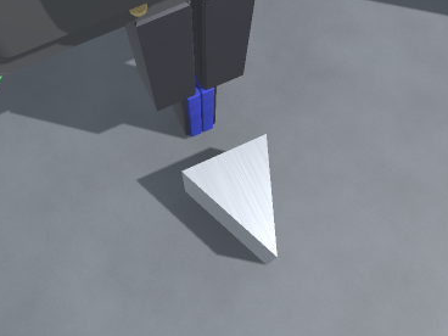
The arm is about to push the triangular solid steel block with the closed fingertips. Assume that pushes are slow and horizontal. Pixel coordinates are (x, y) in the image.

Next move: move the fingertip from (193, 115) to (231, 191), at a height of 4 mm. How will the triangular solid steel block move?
It slides along with almost no turn.
